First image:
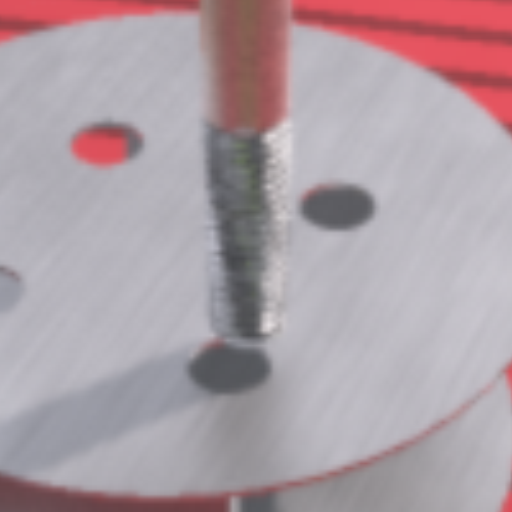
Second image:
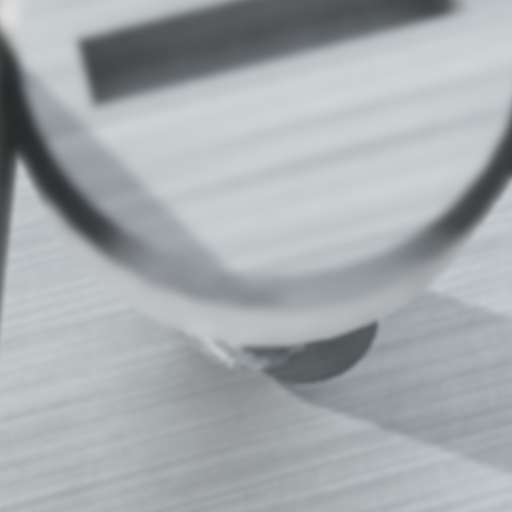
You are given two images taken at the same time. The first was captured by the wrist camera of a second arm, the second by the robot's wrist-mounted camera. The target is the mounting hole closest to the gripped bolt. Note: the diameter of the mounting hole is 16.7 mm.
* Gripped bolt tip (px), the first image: (247, 323)
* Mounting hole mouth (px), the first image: (229, 366)
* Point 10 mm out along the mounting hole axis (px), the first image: (229, 326)
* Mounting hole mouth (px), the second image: (303, 305)
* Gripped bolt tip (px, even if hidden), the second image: (249, 294)
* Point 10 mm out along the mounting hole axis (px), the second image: (309, 286)
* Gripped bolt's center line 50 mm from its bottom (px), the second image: (257, 194)
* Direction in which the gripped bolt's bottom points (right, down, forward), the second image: [-0.01, 0.26, 0.96]
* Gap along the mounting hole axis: 6.8 mm
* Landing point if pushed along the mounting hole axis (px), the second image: (247, 307)
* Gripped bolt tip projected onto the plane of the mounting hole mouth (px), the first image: (247, 349)
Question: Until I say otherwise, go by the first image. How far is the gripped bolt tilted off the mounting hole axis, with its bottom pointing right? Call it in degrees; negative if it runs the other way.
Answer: +1
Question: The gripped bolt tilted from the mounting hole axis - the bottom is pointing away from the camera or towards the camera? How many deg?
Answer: Towards, 3°
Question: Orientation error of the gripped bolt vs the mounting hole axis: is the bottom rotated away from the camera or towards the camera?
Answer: Towards
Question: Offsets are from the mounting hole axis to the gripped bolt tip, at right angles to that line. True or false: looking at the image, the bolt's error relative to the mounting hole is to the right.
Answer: True
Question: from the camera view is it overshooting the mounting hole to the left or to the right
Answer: to the right
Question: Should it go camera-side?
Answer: Yes.
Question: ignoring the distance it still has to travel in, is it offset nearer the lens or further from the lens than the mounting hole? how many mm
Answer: further from the lens, 4.8 mm
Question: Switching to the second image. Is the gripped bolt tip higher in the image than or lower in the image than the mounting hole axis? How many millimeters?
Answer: Lower, 0.2 mm
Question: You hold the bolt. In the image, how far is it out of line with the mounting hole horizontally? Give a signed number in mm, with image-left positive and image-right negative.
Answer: +6.0 mm
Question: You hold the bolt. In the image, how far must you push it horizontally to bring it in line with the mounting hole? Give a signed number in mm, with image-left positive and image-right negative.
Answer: -6.0 mm
